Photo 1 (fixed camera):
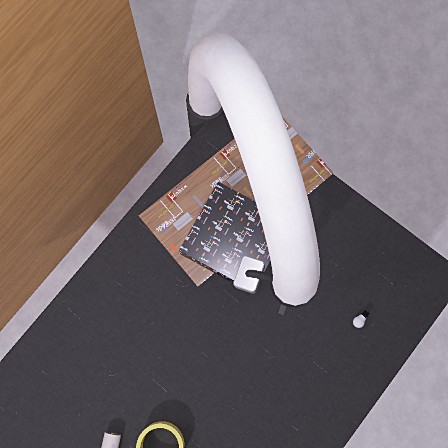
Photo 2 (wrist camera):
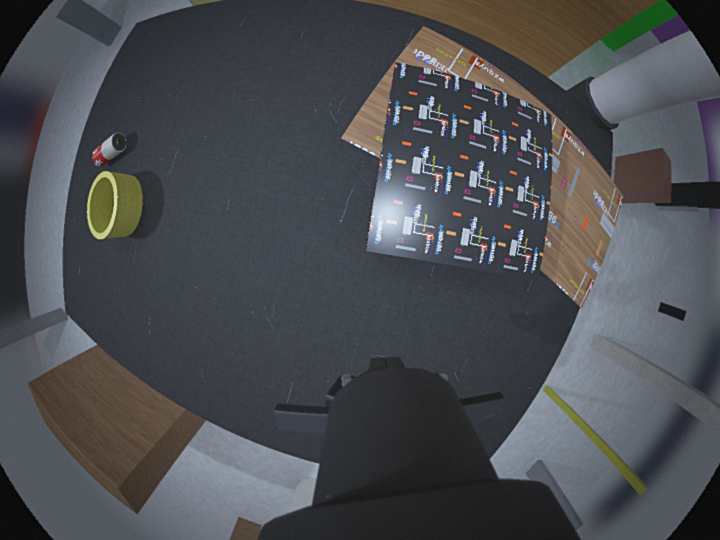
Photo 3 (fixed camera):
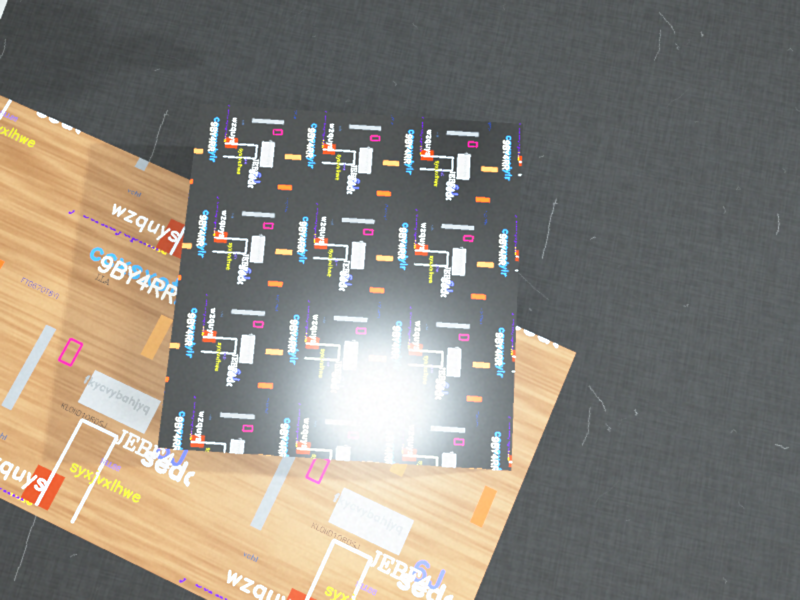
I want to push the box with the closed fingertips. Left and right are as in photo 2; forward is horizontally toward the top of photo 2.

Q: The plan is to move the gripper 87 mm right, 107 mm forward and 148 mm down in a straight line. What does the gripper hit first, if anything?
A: The box
